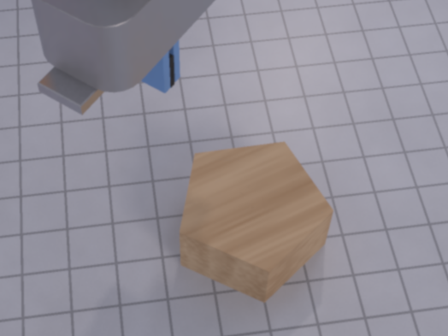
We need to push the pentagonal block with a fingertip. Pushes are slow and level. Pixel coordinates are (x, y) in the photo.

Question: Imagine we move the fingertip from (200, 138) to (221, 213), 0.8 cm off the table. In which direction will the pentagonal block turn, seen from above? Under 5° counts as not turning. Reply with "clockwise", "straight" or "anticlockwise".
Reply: anticlockwise

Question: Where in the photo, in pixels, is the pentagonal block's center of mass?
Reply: (250, 217)

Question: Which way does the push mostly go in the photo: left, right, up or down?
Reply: down
